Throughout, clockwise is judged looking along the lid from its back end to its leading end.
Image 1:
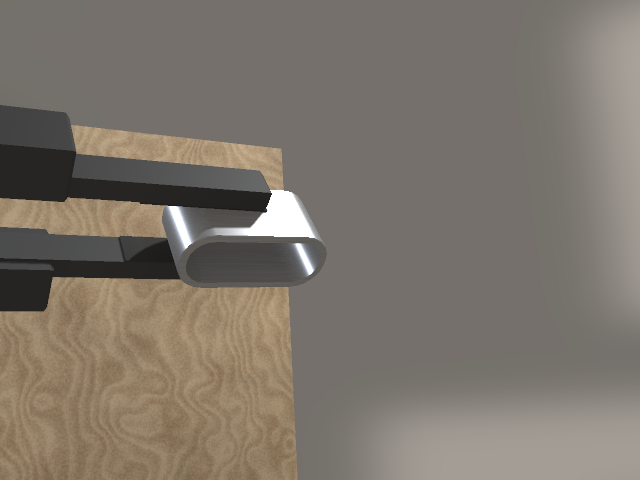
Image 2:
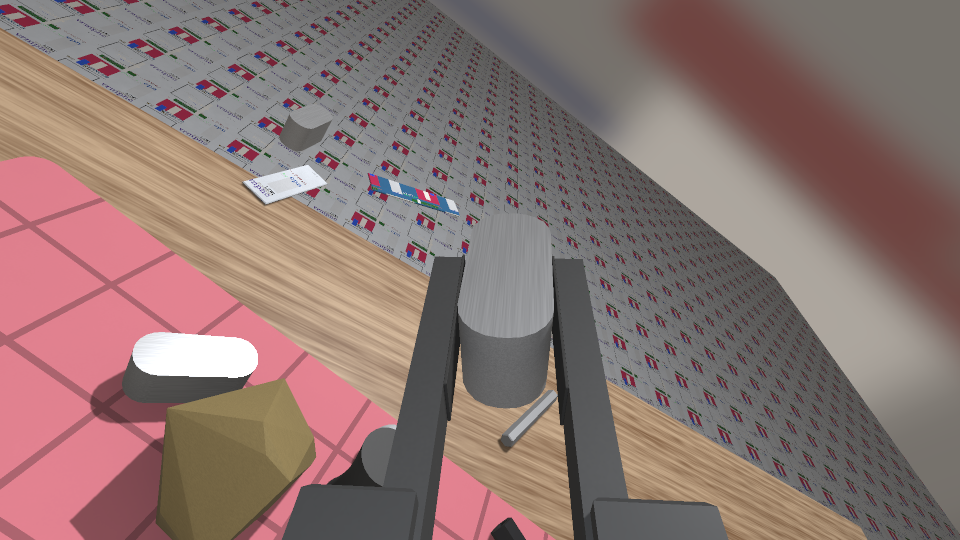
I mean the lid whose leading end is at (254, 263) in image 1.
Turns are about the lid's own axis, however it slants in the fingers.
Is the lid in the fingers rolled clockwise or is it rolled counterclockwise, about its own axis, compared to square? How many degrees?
2° clockwise
